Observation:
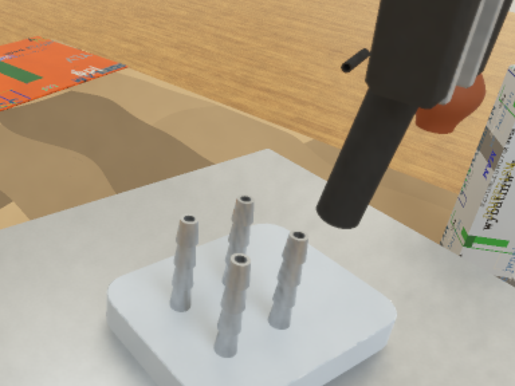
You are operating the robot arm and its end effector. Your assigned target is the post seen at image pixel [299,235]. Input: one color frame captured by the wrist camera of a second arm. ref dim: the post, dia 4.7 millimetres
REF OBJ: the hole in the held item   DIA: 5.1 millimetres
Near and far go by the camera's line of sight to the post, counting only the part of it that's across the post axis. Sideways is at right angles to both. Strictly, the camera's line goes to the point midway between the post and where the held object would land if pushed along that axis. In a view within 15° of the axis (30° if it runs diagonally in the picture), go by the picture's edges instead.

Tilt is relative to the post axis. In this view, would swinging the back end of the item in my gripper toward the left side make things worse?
No
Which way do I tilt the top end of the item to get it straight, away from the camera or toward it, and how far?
Away from the camera, 4 degrees
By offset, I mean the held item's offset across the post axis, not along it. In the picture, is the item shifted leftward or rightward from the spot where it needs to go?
It's shifted rightward.
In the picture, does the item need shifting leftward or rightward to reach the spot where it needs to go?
It needs shifting leftward.
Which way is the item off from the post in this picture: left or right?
right
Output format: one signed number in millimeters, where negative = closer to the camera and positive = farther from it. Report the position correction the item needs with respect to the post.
0.9
